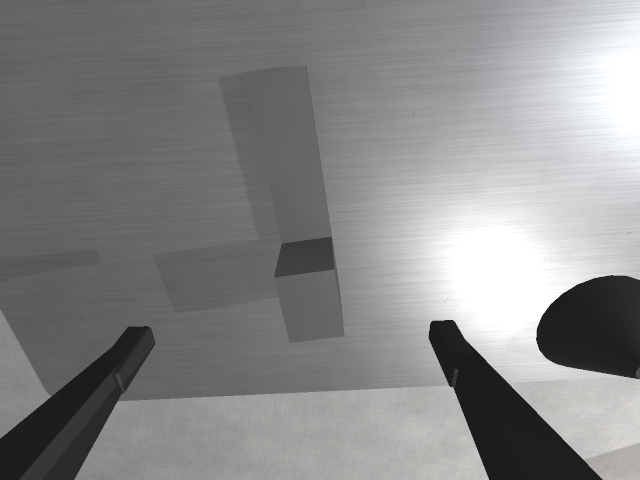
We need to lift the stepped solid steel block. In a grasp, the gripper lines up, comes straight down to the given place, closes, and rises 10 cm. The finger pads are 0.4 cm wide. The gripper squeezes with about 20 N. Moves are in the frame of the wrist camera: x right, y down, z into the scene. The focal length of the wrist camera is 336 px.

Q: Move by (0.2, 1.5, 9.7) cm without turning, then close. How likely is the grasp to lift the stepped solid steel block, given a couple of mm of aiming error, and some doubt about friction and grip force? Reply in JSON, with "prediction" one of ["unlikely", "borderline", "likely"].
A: {"prediction": "unlikely"}

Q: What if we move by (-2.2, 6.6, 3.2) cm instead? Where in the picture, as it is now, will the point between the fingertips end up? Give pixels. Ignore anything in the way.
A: (242, 475)

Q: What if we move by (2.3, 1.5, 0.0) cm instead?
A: (366, 381)
